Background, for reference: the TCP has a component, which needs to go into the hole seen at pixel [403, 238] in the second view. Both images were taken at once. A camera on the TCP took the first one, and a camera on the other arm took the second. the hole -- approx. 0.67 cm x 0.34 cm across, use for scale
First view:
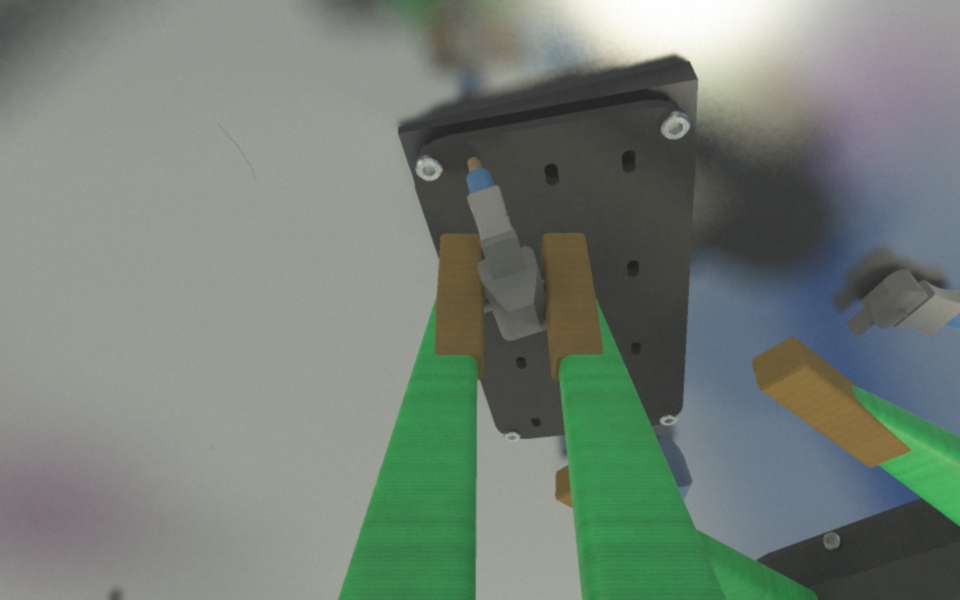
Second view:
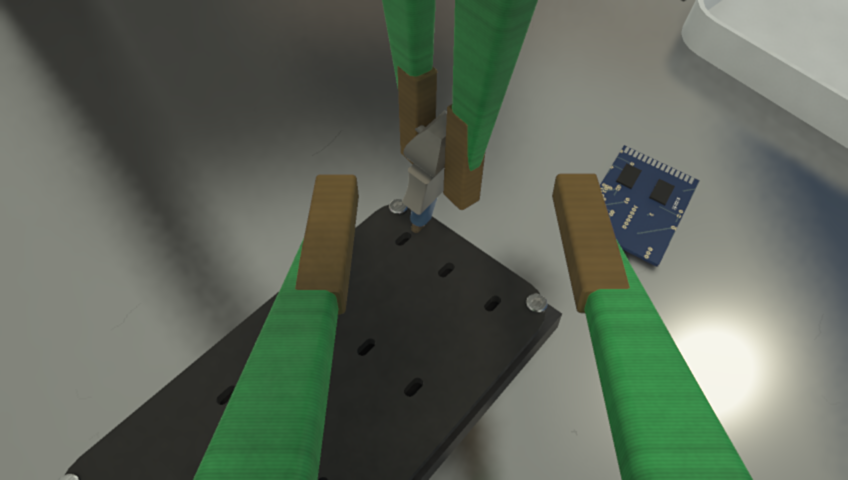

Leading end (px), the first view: [475, 167]
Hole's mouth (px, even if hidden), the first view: [476, 187]
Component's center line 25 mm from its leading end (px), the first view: [495, 228]
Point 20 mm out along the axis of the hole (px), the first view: [476, 237]
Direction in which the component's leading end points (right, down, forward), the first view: [-0.18, -0.69, 0.70]
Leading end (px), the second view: [418, 226]
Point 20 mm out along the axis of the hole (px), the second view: [401, 201]
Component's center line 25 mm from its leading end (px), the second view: [428, 186]
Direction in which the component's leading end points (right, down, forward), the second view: [-0.13, 0.49, 0.86]
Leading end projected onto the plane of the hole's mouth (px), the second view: [418, 228]
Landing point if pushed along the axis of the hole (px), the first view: [475, 164]
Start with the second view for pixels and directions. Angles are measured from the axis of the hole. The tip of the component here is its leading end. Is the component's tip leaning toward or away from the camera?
It's leaning away from the camera.
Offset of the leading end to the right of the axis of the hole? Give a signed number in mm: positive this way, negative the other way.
5.5
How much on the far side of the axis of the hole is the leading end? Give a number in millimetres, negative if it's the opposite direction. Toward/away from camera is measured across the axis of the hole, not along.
4.3
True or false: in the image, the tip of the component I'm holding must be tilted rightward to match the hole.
True
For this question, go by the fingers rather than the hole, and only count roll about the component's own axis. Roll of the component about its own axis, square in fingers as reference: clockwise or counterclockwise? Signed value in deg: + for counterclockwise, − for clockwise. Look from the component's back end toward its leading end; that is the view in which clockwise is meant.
15
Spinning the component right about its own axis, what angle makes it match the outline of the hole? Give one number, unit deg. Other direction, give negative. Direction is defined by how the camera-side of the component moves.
-3
